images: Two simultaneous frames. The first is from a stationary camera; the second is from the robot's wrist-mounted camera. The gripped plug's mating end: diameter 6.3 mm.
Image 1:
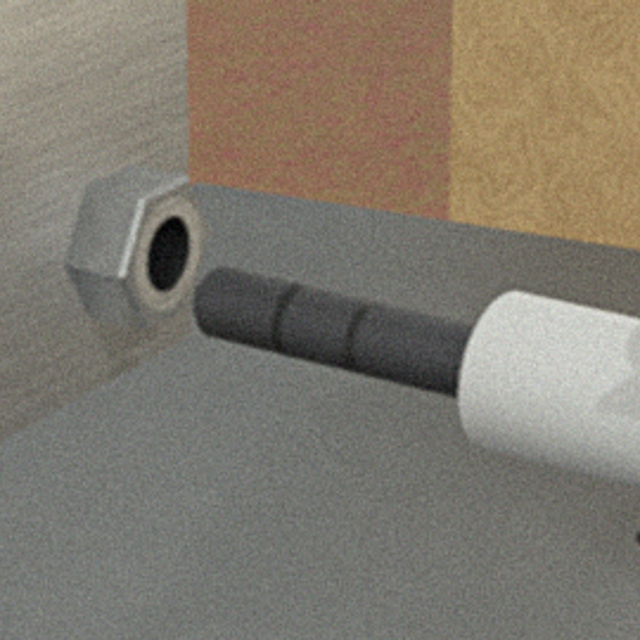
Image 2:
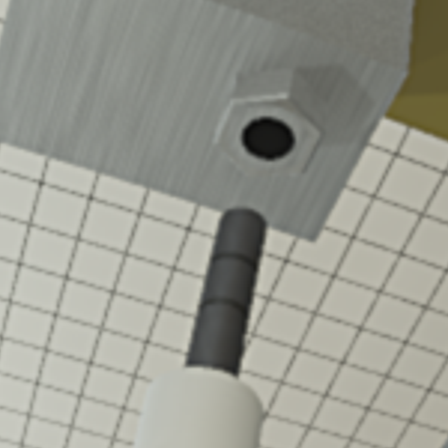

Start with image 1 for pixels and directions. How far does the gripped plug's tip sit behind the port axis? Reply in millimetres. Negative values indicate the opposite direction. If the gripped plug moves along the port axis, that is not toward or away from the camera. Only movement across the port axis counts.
-6

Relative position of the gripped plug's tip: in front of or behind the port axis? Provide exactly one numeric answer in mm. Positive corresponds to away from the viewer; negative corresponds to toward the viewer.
-6

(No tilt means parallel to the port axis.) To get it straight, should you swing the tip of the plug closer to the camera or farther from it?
closer

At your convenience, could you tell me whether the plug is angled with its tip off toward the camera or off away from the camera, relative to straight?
Away

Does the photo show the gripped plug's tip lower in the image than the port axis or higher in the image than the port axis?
lower

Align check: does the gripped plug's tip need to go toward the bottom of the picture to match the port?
no

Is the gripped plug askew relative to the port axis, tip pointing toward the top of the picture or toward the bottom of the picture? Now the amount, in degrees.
up, 1 degree

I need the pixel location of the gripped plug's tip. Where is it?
(207, 299)

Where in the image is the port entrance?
(168, 254)

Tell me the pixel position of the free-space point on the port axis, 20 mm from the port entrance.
(357, 296)

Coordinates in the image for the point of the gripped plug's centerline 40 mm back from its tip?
(606, 395)

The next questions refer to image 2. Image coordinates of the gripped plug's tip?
(244, 220)

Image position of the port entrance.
(268, 138)

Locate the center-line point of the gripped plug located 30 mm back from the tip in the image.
(204, 407)

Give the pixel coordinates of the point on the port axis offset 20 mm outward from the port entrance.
(246, 241)

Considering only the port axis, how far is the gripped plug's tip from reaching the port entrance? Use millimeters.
9 mm

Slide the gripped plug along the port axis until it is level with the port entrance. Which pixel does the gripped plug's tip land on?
(253, 177)

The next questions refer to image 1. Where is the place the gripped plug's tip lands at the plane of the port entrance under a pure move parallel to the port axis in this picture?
(125, 280)

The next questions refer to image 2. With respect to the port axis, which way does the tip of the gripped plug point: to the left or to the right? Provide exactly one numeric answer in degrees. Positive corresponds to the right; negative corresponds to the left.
1

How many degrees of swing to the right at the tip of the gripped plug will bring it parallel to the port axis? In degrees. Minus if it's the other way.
-1
